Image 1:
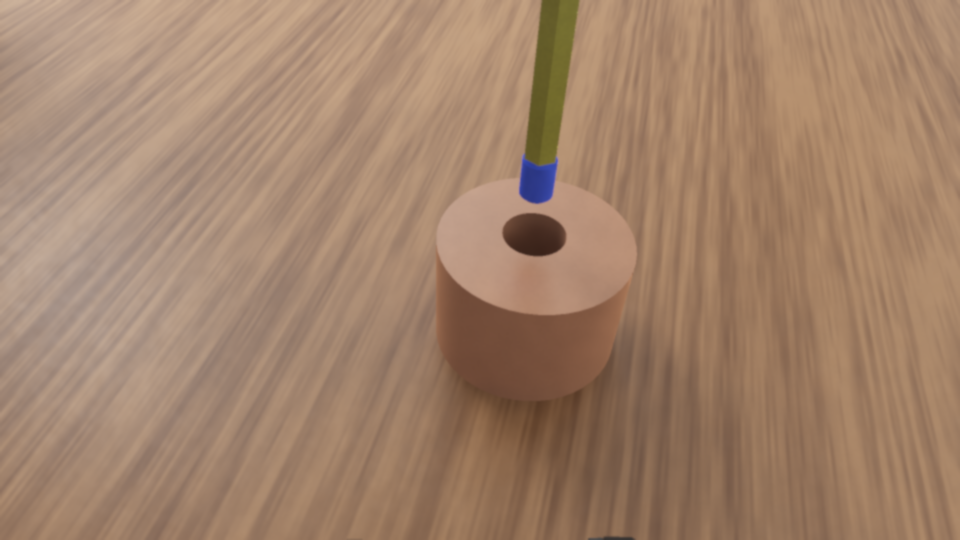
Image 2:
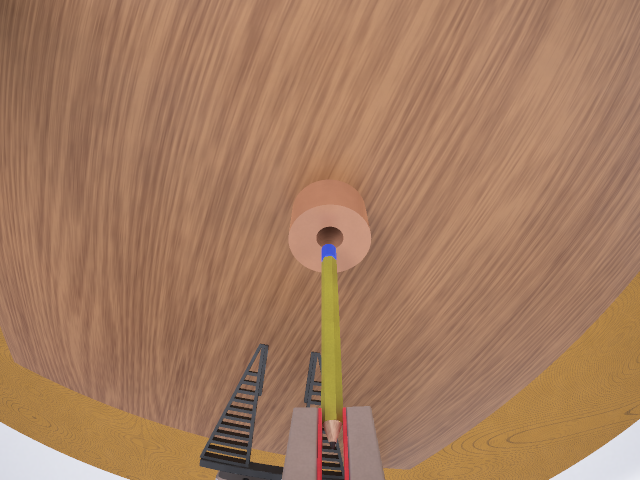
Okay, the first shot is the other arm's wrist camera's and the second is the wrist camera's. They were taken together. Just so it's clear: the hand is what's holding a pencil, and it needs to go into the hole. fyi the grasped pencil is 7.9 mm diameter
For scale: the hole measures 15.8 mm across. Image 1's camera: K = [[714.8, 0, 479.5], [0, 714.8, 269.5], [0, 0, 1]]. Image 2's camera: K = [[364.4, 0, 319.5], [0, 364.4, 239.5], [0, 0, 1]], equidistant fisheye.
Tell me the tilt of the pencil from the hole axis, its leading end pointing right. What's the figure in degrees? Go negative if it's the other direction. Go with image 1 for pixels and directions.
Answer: 0
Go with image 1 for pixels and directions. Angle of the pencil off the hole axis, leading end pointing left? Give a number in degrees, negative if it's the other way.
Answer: 0
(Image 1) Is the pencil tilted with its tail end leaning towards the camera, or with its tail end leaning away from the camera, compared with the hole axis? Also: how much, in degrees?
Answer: 0 deg
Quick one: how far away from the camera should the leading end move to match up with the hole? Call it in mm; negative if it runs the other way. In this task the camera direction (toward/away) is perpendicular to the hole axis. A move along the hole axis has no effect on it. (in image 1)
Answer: 0
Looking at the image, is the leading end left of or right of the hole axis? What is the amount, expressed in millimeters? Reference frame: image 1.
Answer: left, 1 mm
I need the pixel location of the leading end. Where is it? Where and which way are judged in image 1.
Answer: (535, 195)
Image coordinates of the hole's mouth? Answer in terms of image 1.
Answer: (534, 234)
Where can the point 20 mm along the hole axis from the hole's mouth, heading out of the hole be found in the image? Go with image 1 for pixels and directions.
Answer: (543, 167)
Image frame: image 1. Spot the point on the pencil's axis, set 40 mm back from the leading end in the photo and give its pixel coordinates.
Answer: (556, 34)
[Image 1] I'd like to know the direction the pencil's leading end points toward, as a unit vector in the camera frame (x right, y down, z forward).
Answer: [-0.05, 0.70, 0.71]
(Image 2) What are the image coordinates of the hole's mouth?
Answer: (329, 238)
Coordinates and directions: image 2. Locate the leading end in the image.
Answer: (328, 248)
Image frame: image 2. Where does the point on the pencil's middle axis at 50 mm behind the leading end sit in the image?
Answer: (330, 314)
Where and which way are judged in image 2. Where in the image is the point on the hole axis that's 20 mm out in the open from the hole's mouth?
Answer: (330, 259)
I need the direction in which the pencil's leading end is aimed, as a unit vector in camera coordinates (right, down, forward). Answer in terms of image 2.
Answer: [0.01, -0.57, 0.82]
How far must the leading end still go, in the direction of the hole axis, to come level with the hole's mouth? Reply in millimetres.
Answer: 11 mm
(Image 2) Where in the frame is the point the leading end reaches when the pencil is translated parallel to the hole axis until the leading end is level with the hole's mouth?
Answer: (328, 237)
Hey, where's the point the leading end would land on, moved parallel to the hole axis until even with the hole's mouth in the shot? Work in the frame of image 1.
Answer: (530, 232)
